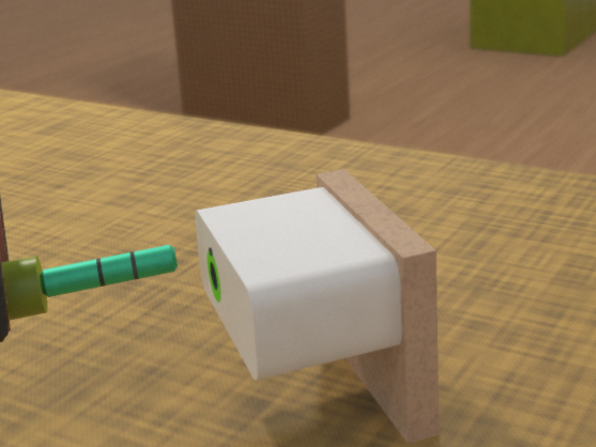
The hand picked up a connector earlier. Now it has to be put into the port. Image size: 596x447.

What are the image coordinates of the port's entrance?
[213, 276]
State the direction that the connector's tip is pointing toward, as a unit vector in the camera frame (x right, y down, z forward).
[0.96, -0.17, 0.23]
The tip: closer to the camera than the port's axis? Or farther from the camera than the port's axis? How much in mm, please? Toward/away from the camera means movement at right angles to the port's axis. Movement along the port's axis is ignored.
4.9 mm farther
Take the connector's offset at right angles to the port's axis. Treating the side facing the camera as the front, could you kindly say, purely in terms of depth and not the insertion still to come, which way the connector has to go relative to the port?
Toward the front
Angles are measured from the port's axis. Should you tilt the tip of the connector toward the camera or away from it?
away
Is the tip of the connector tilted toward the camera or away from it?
toward
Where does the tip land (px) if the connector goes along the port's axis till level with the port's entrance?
[205, 251]
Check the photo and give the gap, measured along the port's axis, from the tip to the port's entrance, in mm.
6.9
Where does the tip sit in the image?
[176, 257]
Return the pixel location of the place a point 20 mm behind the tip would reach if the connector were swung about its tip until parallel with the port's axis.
[87, 274]
